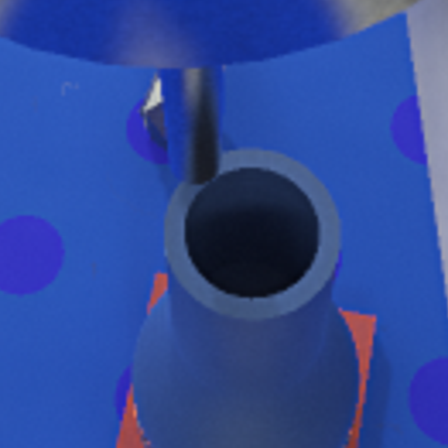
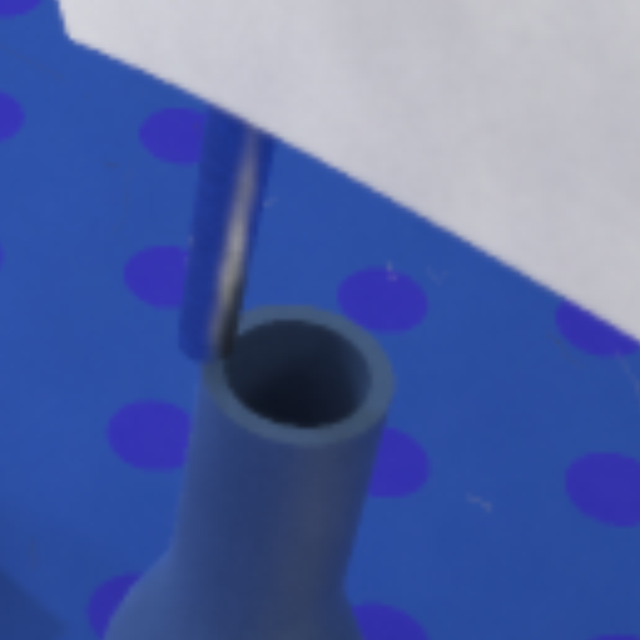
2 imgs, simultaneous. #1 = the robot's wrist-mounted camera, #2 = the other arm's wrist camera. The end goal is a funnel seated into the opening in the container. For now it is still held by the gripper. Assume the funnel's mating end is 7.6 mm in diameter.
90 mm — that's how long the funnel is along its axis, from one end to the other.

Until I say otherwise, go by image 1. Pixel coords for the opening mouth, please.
(252, 231)
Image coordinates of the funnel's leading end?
(195, 160)
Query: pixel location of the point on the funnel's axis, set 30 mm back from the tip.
(190, 39)
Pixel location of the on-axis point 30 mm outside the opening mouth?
(256, 121)
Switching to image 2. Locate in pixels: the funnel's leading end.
(205, 342)
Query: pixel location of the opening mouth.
(297, 372)
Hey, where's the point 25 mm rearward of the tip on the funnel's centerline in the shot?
(233, 173)
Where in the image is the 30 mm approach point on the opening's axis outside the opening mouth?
(340, 170)
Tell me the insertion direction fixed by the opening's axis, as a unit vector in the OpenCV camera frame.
[0.02, 0.67, 0.74]
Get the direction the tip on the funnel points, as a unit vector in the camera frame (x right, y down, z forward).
[0.02, 0.67, 0.74]
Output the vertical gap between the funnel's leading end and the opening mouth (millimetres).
2 mm
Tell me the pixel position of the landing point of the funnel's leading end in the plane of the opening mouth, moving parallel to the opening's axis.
(203, 357)
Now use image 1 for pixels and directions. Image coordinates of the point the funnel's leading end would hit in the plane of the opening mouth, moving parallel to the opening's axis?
(195, 168)
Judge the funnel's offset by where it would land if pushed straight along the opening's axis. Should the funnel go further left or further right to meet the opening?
right
